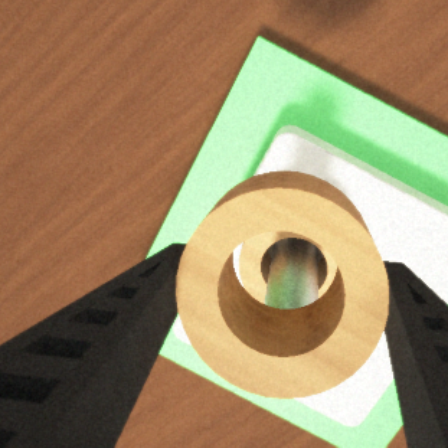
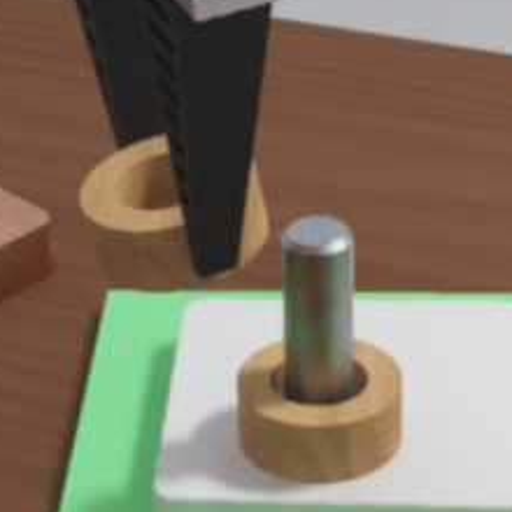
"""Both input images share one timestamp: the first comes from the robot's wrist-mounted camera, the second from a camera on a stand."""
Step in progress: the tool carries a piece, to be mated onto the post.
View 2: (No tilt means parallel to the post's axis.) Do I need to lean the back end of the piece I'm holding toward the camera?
No.
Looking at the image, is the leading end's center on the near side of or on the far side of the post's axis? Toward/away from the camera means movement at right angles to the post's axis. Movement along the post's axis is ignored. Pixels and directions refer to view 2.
near side
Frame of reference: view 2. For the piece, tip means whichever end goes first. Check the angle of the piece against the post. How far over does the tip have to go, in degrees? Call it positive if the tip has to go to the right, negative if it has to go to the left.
-9°
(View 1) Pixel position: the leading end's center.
[285, 257]
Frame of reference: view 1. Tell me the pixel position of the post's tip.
[286, 363]
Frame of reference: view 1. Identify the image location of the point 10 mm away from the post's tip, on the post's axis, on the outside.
[284, 396]
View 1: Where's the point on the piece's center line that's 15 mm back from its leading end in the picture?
[281, 287]
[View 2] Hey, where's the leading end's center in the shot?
[182, 242]
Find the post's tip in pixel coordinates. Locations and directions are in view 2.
[316, 230]
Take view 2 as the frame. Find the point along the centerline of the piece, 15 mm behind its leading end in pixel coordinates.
[168, 189]
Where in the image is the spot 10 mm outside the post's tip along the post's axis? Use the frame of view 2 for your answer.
[316, 194]
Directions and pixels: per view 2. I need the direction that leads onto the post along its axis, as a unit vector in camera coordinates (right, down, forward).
[0.09, 0.83, 0.55]
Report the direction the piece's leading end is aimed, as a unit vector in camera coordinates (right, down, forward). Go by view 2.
[0.26, 0.79, 0.56]
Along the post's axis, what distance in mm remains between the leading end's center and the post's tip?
6 mm
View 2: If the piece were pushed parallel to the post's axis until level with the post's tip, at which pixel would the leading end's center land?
[183, 264]
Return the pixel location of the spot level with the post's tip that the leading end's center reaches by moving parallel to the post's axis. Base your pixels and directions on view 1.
[286, 243]
